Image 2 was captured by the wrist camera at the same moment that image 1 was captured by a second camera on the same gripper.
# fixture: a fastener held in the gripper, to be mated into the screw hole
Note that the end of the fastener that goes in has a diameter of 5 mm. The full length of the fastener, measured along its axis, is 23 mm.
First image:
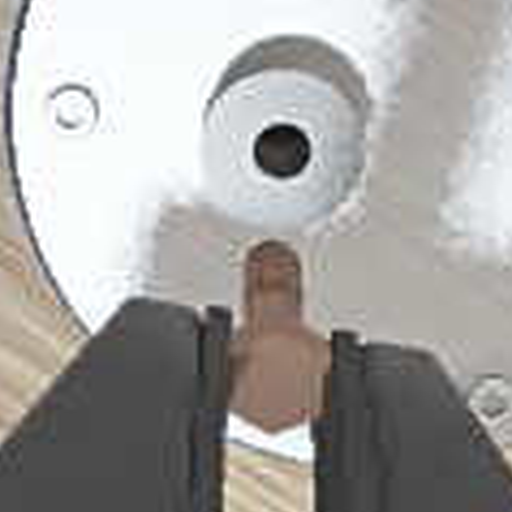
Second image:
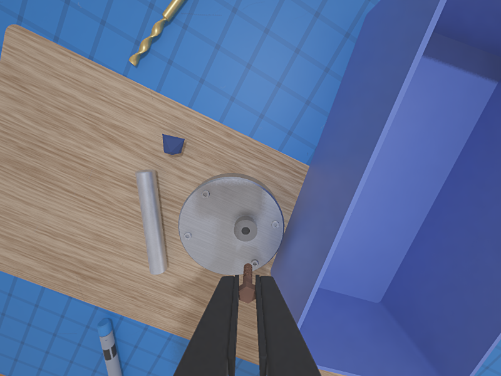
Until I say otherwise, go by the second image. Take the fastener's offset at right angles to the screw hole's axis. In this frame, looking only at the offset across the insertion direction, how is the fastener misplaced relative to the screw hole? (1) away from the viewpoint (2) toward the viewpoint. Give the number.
1

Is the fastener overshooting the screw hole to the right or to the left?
right

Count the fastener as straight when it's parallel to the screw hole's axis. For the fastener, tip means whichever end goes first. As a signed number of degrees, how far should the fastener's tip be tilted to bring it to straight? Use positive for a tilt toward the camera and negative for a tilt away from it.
+3°

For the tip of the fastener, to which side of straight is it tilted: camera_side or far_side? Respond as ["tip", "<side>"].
["tip", "far_side"]
